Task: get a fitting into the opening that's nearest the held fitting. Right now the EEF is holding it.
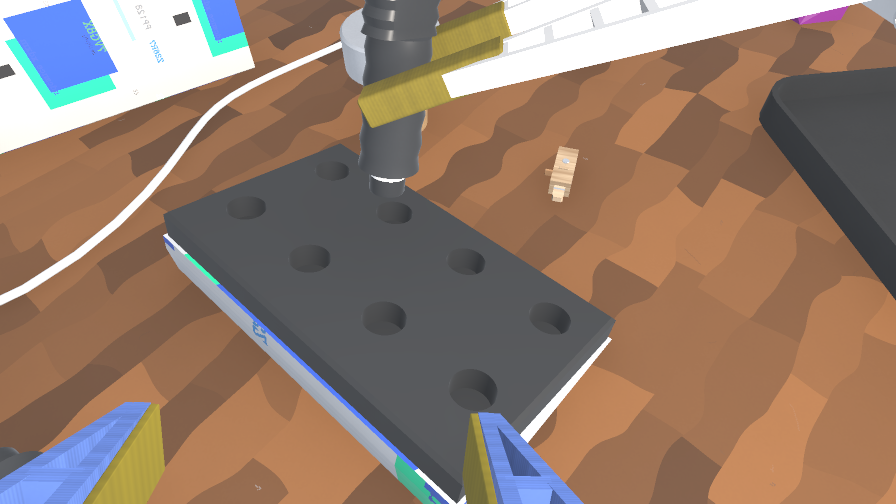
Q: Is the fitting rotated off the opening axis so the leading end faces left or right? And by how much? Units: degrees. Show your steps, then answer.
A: Leading end at (386, 189)
50 mm back along its center line: (400, 28)
If it were straight, that would be at (398, 35)
The difference has a component of 1.0 px right
At about 3.73 px/mm, that's 1.0 / 3.73 = 0.3 mm
Its rear end leans asin(0.3 / 50) = 0° that way
=> 0 degrees

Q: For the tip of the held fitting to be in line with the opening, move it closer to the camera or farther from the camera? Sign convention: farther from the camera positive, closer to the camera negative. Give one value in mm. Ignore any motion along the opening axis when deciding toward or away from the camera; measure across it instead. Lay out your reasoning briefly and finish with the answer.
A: Leading end at (386, 189), opening at (394, 212)
Gap along the axis ≈ 15.9 mm
Pushed straight in, it lands at (383, 227)
Its miss has a component of 16.1 px closer to the camera
Scale that way ≈ 1.78 px/mm
Offset = 16.1 / 1.78 = 9.0 mm
=> 9.0

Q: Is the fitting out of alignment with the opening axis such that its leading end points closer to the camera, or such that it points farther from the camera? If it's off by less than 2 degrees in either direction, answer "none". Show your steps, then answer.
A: If it were straight, the fitting would be seen about 55° from end-on
It's seen about 62° from end-on
Its rear end leans 62 - 55 = 7° farther from the camera, so its leading end points closer to the camera
=> Closer

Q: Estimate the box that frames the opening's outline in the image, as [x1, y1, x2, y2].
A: [376, 201, 412, 224]

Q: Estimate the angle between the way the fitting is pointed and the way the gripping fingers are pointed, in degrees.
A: 61 degrees

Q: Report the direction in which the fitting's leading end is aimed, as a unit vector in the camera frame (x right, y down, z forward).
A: [-0.14, 0.83, 0.55]
